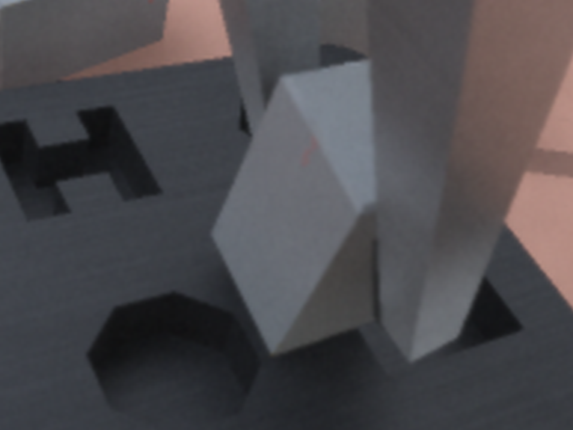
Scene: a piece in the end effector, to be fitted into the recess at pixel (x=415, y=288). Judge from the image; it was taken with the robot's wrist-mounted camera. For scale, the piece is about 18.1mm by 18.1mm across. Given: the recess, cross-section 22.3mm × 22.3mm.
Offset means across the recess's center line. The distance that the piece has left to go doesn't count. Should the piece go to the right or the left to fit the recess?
It should go to the right.

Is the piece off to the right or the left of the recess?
It's off to the left.

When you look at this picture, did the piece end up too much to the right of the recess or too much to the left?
left

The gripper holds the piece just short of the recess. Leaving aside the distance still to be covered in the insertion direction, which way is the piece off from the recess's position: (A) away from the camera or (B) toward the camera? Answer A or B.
B

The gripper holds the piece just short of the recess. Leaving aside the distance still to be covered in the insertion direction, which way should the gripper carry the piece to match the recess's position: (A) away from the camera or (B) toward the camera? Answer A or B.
A

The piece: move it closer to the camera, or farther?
Farther

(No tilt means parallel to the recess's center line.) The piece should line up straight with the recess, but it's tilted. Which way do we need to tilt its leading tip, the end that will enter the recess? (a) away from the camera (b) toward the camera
b

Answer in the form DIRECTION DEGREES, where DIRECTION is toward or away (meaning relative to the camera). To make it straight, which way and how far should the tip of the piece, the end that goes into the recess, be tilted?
toward 7

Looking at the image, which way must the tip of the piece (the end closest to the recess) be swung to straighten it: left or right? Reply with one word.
right

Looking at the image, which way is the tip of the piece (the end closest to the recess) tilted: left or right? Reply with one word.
left

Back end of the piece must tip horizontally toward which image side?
Left
